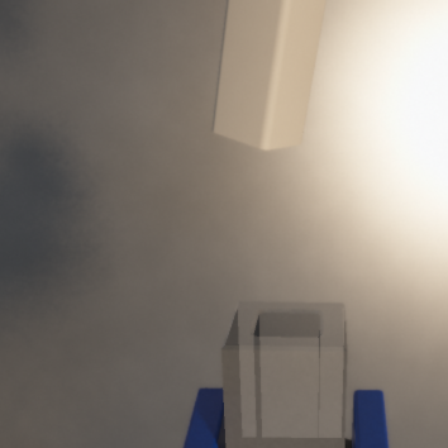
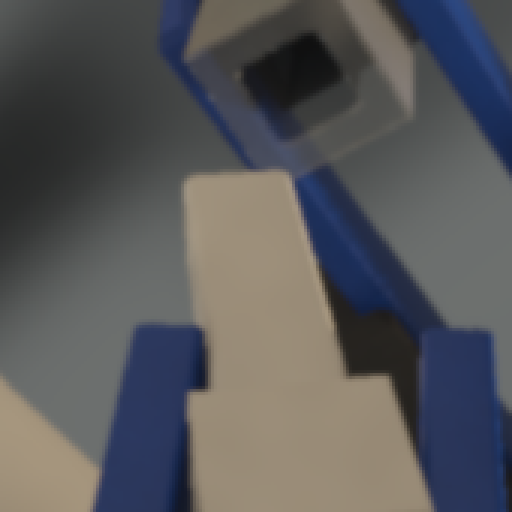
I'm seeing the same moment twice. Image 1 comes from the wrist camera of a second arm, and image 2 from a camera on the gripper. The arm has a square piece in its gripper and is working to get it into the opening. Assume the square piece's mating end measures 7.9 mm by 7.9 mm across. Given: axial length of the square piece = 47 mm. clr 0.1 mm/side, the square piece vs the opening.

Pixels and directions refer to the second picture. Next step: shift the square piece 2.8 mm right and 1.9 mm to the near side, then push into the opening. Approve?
Not yet. Swing the square piece's tail end 10 degrees left and 4 degrees to the far side, pivoting on its tip. Twist it 30 degrees counterclockwise, as seen from its tail end. Then make that move, and push it straight in.
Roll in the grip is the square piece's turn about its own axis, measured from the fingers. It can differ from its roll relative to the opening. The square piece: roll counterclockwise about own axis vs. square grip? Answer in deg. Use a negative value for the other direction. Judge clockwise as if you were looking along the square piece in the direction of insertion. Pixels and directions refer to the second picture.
0
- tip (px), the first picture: (257, 137)
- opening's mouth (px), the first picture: (288, 322)
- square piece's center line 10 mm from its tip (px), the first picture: (270, 46)
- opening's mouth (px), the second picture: (298, 89)
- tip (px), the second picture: (238, 221)
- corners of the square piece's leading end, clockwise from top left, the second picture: (183, 176), (289, 169), (291, 264), (187, 271)
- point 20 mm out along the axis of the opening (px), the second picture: (282, 188)
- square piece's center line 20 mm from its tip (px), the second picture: (265, 353)
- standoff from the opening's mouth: 22.9 mm
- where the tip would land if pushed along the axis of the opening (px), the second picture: (263, 103)
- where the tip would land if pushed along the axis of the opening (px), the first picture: (261, 320)
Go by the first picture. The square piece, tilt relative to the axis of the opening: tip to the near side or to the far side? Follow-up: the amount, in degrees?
5 degrees to the far side
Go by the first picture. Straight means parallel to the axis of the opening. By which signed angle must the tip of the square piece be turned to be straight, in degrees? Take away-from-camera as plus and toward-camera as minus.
-5°
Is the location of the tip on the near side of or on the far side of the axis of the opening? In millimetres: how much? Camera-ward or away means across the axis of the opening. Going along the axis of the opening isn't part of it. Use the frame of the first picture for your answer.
0.7 mm to the far side
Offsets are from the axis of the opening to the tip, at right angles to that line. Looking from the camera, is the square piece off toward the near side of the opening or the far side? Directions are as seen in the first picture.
Far side
